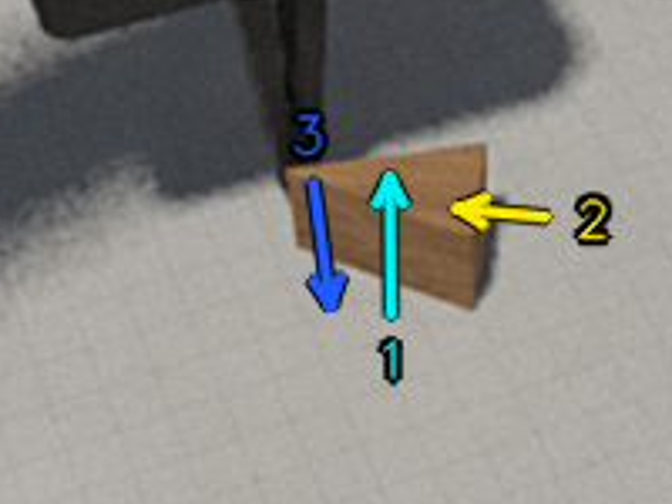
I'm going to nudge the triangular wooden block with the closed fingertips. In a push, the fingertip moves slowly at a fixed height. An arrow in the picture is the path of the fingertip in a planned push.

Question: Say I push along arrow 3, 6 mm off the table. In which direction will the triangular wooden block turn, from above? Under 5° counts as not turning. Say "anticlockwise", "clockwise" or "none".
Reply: anticlockwise
